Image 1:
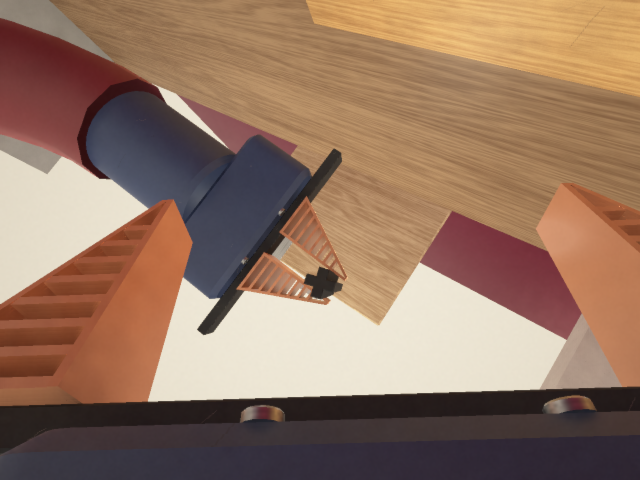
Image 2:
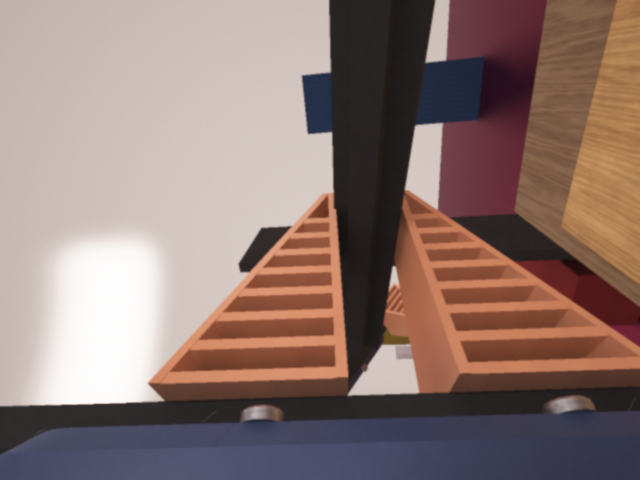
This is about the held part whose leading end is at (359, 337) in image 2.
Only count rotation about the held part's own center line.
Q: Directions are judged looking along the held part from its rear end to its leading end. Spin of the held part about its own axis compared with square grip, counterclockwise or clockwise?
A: Clockwise

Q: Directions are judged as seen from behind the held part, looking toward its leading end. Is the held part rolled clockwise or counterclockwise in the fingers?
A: Clockwise

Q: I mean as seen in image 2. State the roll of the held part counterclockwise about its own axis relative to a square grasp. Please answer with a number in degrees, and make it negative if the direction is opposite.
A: -20
